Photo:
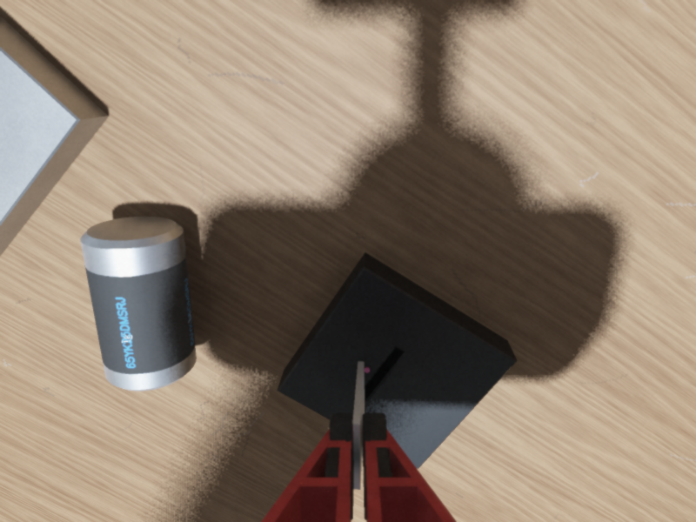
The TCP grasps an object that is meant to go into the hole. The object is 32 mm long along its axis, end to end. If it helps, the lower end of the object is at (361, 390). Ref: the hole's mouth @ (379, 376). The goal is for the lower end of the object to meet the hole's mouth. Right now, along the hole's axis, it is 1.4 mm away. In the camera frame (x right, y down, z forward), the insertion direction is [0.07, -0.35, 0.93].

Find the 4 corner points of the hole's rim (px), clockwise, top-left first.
(395, 348), (404, 353), (363, 403), (355, 399)
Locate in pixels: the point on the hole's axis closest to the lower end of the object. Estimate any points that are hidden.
(379, 379)
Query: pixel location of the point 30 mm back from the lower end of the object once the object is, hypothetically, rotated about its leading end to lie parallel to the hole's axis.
(357, 453)
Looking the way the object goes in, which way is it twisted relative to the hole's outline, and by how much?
Counterclockwise, 33°
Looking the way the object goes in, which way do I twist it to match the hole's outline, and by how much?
Clockwise, 33°
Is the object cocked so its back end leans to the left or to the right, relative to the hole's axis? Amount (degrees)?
0°
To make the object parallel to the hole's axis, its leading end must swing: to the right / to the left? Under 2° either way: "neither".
neither
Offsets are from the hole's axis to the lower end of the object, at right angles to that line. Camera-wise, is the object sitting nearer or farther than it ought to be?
farther
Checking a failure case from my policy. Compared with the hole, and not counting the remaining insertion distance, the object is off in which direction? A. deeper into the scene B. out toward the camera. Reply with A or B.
A
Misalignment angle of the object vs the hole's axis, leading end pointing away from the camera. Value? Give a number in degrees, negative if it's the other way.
0
